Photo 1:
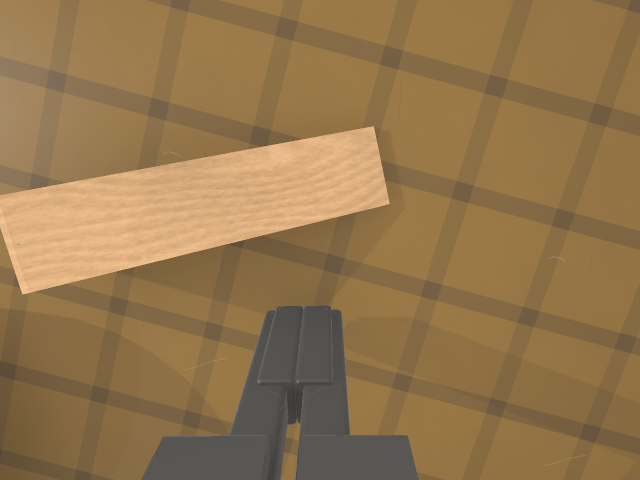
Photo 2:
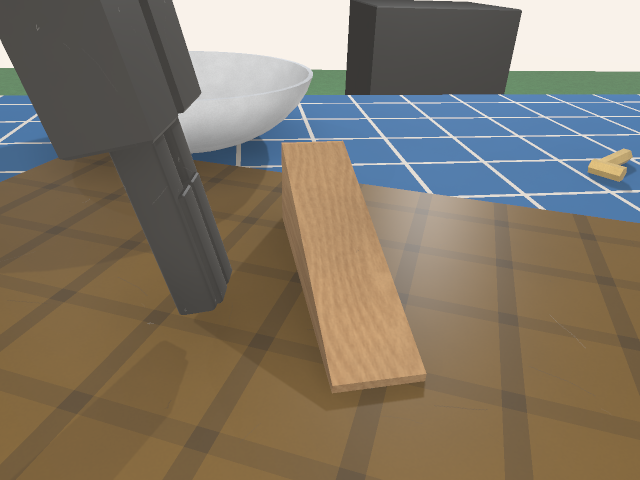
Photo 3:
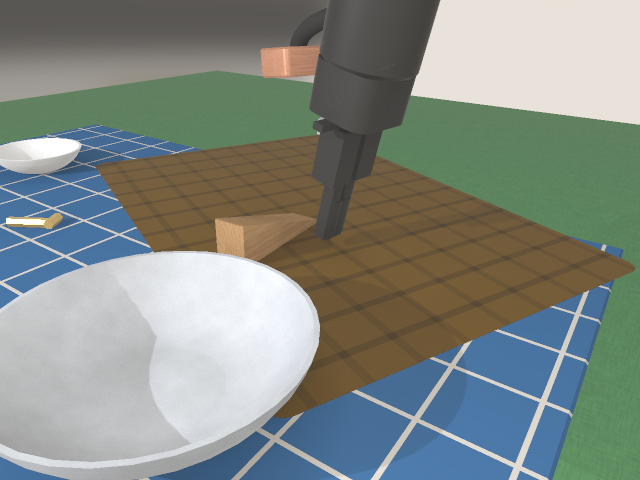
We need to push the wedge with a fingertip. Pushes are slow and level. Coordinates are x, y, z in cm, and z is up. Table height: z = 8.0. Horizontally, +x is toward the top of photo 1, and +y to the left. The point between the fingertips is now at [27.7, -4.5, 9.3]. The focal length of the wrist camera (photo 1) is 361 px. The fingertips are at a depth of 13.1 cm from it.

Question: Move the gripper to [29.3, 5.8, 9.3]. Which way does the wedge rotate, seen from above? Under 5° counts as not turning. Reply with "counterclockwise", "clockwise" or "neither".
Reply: neither
